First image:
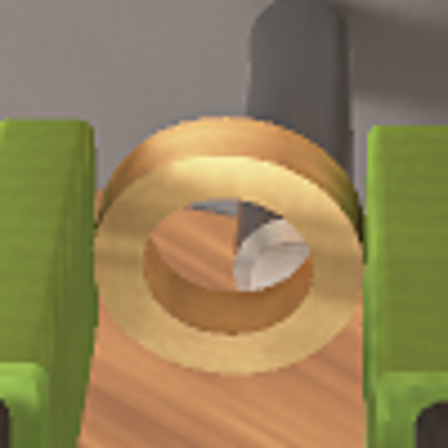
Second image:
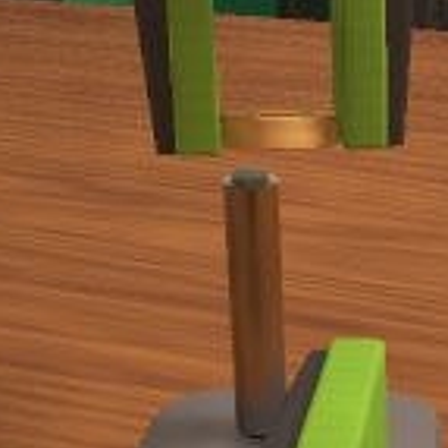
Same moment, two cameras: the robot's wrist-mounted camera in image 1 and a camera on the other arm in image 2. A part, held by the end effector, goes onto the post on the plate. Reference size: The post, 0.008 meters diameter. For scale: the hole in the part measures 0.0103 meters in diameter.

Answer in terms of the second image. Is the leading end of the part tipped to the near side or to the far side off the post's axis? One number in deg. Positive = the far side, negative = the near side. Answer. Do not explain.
-9.4
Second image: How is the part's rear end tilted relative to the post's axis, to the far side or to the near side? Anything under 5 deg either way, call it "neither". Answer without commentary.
Far side
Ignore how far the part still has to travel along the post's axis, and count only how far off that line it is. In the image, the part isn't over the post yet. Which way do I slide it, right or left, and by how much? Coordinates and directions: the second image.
Left, 4.3 mm
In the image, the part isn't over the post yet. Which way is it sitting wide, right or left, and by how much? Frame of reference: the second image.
Right, 4.3 mm
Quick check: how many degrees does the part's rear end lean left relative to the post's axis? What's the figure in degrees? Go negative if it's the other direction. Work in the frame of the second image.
-1.2
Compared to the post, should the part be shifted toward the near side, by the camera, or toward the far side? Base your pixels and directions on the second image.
Toward the far side, 6.6 mm.
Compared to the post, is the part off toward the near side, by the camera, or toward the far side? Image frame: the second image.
Toward the near side, 6.6 mm.
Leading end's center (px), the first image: [231, 225]
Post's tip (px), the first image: [294, 280]
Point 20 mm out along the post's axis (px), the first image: [291, 445]
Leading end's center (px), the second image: [279, 145]
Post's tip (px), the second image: [250, 173]
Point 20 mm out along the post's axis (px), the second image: [243, 32]
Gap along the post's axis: 5.6 mm
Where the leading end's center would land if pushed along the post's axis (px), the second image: [280, 185]
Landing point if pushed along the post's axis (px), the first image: [234, 185]
